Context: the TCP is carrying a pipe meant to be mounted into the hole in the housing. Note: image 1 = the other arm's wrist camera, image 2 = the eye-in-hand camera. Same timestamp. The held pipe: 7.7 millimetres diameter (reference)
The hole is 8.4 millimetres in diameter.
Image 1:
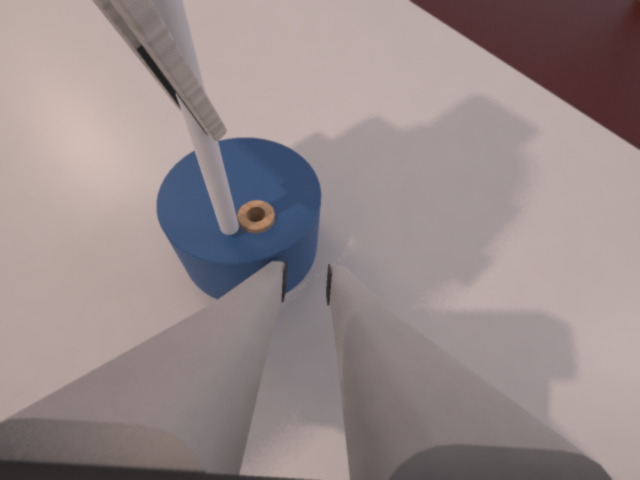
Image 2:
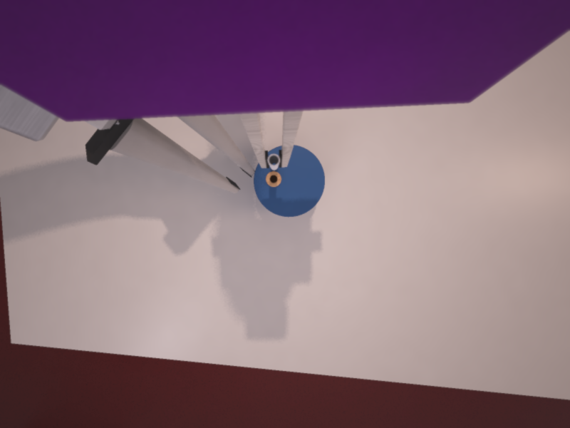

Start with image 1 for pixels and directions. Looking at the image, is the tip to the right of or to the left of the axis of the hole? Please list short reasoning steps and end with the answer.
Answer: Tip at (229, 227), hole at (255, 214)
Gap along the axis ≈ 1.4 mm
Pushed straight in, it lands at (230, 229)
Its miss has a component of 28.4 px left
Scale that way ≈ 2.33 px/mm
Offset = 28.4 / 2.33 = 12.2 mm
So: Left

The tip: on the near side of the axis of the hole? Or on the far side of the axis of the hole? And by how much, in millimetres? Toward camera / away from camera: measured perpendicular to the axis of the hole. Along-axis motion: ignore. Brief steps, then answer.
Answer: Tip at (229, 227), hole at (255, 214)
Gap along the axis ≈ 1.4 mm
Pushed straight in, it lands at (230, 229)
Its miss has a component of 9.2 px to the near side
Scale that way ≈ 1.86 px/mm
Offset = 9.2 / 1.86 = 4.9 mm
So: Near side, 4.9 mm

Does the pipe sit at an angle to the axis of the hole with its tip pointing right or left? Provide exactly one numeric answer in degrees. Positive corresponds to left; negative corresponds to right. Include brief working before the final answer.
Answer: Tip at (229, 227)
50 mm back along its center line: (203, 135)
If it were straight, that would be at (203, 135)
The difference has a component of 0.0 px right
At about 3.35 px/mm, that's 0.0 / 3.35 = 0.0 mm
Its back end leans asin(0.0 / 50) = 0° that way
So: 0

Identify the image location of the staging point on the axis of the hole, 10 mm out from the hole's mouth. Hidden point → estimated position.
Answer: (253, 200)

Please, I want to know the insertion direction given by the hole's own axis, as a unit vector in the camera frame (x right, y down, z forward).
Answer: [-0.03, 0.54, 0.84]

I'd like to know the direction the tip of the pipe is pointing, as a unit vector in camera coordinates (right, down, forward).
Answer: [-0.03, 0.54, 0.84]

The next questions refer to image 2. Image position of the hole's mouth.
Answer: (273, 179)

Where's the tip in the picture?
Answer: (274, 166)

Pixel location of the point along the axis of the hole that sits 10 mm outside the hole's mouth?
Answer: (273, 179)

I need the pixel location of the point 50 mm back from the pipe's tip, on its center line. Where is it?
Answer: (274, 163)

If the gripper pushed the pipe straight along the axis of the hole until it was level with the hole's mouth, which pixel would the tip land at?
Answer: (274, 166)

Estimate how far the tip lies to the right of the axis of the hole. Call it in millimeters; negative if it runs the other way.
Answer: 0.6
